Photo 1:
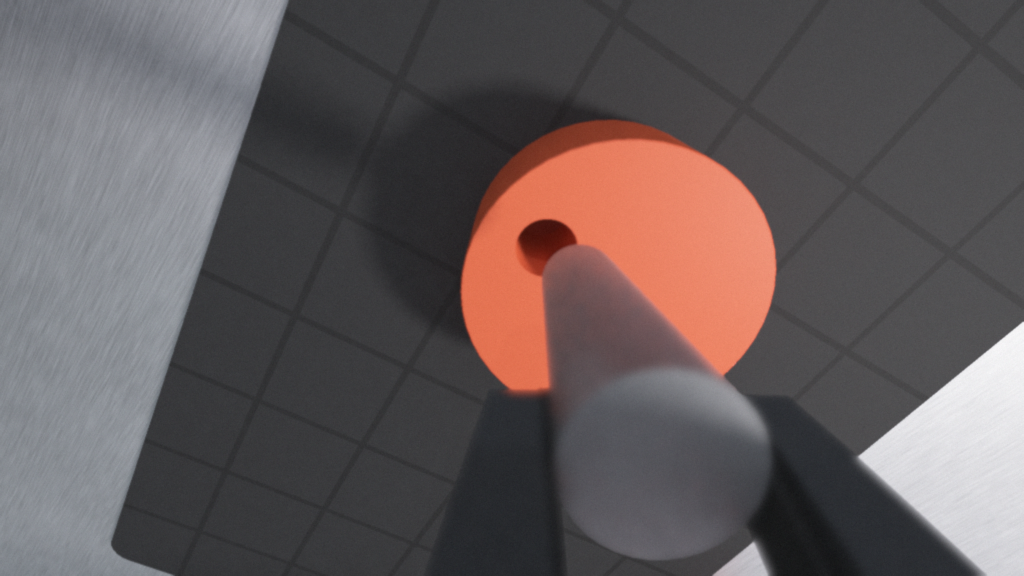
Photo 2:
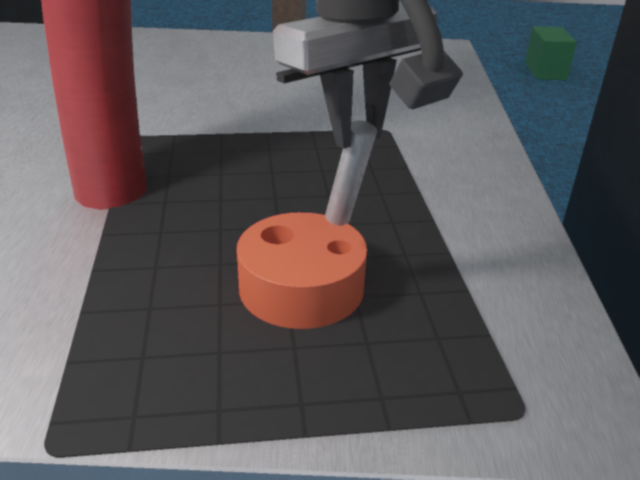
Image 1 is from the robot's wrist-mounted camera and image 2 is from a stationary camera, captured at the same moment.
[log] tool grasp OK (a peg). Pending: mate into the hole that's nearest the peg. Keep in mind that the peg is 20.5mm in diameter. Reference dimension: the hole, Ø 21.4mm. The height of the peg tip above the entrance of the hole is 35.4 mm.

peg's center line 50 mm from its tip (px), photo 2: (351, 169)
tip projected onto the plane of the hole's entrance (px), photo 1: (568, 236)
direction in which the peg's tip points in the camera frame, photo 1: [0.05, -0.22, 0.98]
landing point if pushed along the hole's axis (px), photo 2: (335, 252)
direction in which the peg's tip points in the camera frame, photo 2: [-0.19, 0.70, 0.69]
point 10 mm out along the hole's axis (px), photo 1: (548, 260)
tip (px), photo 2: (337, 217)
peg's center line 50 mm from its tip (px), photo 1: (605, 340)
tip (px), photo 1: (579, 281)
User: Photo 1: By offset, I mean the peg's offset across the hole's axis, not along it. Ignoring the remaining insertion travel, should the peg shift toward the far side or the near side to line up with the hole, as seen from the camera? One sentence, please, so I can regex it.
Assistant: It should shift toward the far side.
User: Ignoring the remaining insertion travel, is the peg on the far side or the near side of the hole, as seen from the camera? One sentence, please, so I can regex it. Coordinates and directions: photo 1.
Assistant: It is on the near side.
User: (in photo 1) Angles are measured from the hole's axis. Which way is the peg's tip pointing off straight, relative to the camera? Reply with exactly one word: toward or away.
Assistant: away
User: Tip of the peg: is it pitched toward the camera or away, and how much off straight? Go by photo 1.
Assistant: Away, 13.8°
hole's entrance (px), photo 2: (339, 247)
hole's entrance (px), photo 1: (546, 248)
